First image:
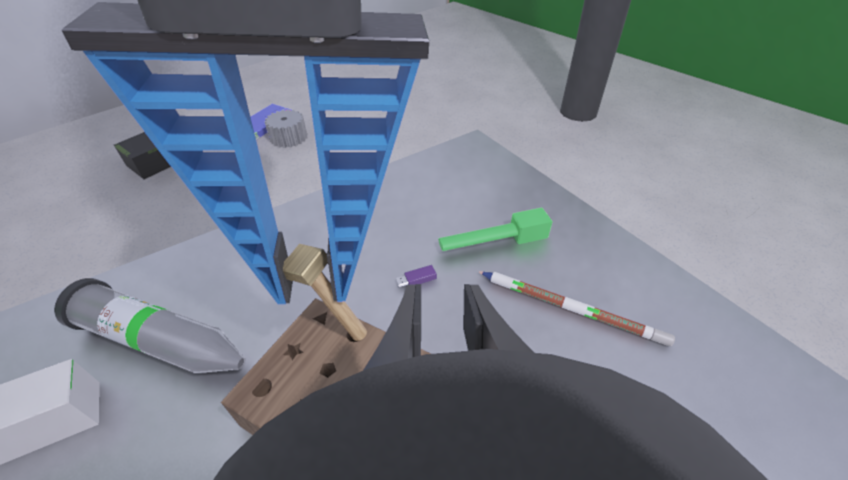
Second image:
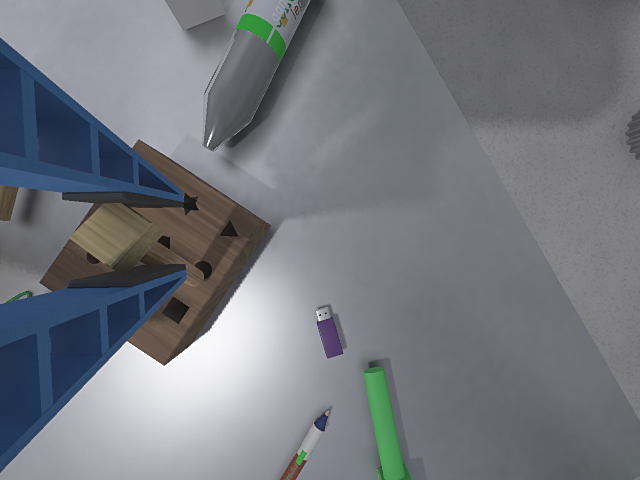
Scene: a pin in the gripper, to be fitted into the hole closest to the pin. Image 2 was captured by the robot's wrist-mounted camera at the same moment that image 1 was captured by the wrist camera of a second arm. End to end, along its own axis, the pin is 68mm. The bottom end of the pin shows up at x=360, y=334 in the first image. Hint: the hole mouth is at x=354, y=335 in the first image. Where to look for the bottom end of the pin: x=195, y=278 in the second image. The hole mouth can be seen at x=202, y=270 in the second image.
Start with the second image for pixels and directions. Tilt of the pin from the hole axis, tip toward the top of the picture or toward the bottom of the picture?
down
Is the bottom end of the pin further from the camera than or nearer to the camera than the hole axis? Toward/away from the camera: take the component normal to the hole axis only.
further
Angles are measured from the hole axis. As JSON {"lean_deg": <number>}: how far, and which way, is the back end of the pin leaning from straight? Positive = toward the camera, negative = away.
{"lean_deg": 5}
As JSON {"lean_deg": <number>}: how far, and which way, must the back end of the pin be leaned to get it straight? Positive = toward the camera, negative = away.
{"lean_deg": -5}
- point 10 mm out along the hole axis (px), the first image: x=352, y=325
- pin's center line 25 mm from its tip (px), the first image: x=340, y=309
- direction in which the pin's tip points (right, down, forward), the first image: [0.31, 0.66, 0.69]
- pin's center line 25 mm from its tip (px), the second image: x=174, y=265
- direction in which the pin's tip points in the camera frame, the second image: [-0.03, 0.33, 0.94]
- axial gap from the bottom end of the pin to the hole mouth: 3 mm
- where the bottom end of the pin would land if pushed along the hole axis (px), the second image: x=198, y=277
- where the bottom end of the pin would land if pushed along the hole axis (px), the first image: x=360, y=337
